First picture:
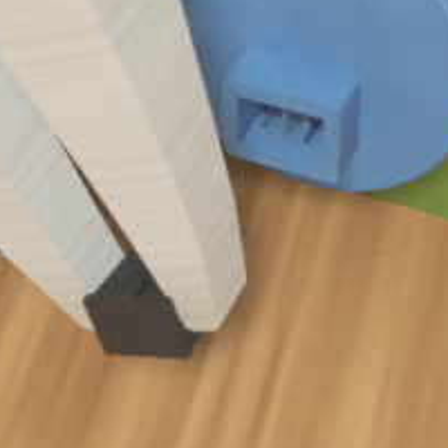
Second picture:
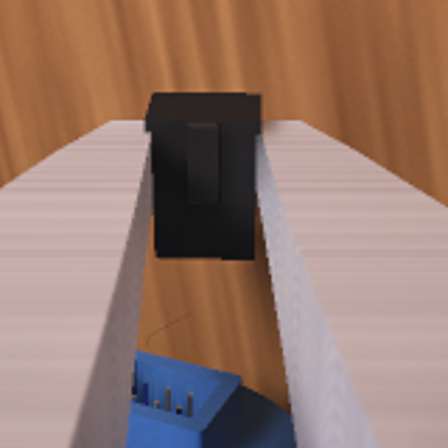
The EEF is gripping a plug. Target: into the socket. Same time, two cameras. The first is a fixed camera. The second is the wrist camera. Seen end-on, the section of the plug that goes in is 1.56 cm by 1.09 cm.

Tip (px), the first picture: (201, 246)
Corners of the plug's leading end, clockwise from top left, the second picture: (161, 224), (255, 226), (254, 261), (155, 259)
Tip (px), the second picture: (206, 242)
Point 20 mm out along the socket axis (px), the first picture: (232, 208)
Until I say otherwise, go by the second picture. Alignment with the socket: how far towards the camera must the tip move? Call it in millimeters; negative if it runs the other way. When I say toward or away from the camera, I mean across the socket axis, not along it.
+5
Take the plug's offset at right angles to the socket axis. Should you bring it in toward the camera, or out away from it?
In toward the camera
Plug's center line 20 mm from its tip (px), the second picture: (205, 128)
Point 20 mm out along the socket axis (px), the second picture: (160, 276)
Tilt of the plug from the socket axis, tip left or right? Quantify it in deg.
Right, 0.9°
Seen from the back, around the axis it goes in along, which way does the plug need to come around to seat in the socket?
Clockwise
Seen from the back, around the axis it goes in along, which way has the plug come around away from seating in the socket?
Counterclockwise
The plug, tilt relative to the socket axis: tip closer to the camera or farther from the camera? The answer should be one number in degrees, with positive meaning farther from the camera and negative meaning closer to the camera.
+7.4
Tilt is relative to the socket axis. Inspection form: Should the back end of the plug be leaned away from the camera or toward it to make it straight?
The back end should be leaned 7.4° away from the camera.
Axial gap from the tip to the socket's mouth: 24 mm
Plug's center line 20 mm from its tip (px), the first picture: (145, 316)
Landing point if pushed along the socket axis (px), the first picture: (257, 158)
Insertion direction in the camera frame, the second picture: [0.00, 0.95, 0.32]
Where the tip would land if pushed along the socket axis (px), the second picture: (206, 371)
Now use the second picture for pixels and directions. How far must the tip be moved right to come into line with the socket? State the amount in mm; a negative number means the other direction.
-7
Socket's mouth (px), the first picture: (280, 132)
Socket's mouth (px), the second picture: (162, 387)
